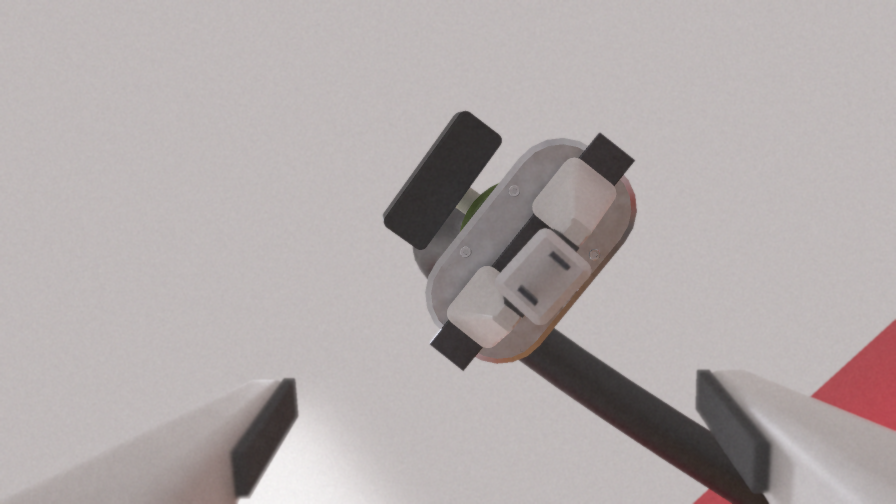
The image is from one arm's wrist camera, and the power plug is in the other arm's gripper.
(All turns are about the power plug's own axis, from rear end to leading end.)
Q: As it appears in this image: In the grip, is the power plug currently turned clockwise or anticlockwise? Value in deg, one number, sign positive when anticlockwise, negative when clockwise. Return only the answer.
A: -3
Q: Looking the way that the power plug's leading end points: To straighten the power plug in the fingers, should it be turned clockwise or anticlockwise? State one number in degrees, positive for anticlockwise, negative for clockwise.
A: -3
